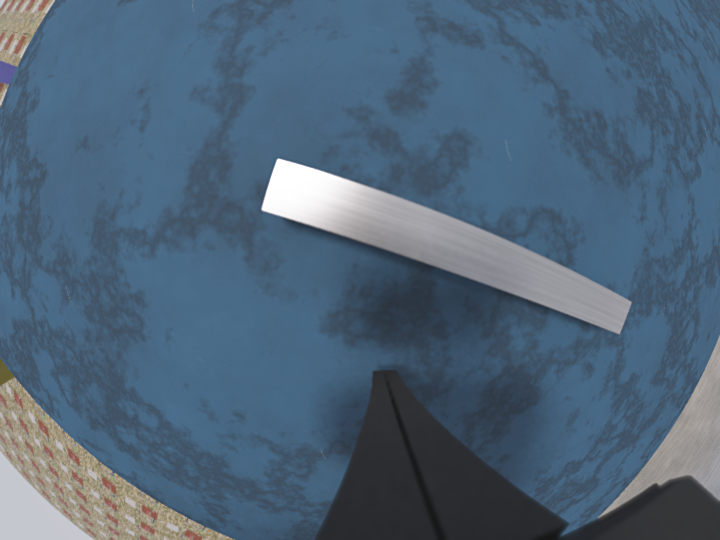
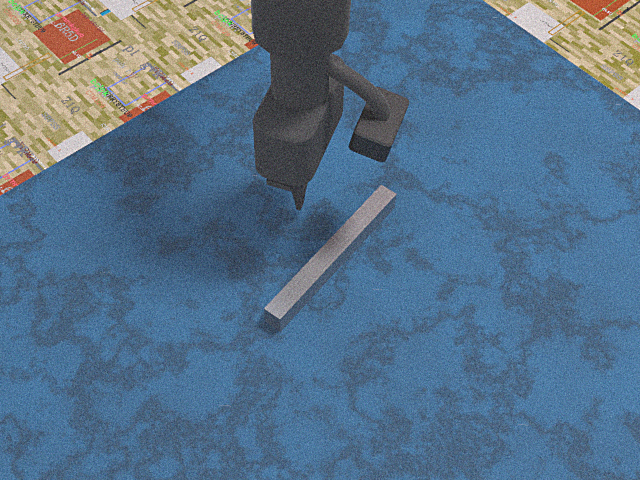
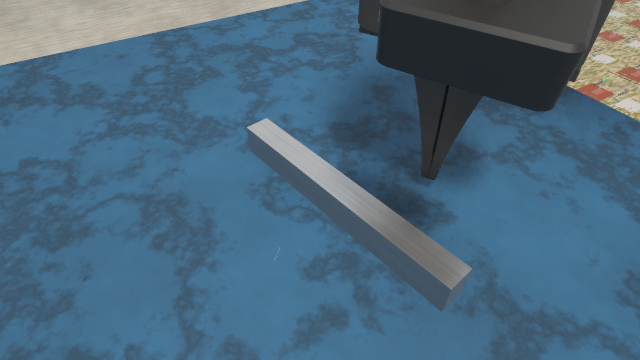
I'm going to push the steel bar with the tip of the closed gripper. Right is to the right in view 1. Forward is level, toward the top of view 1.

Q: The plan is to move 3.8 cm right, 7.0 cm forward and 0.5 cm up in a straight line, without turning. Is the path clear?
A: No
